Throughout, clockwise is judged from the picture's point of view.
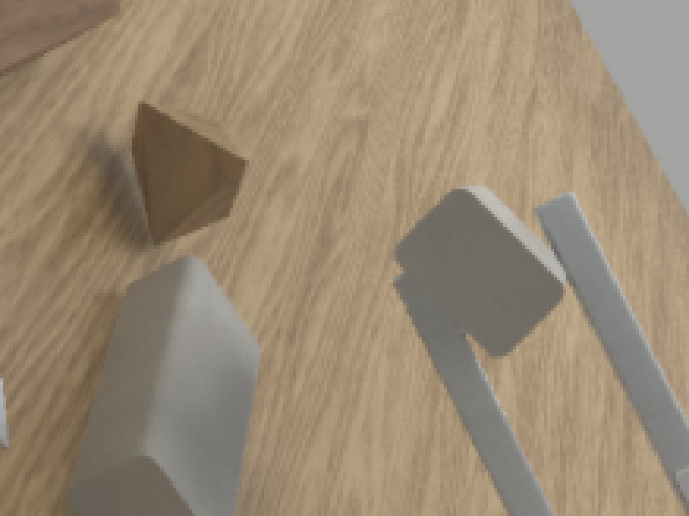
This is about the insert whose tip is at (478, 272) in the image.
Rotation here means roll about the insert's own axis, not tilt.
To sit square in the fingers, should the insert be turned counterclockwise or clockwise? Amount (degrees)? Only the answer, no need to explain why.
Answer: 19 degrees clockwise

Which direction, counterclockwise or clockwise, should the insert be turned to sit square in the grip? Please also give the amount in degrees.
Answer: 19 degrees clockwise
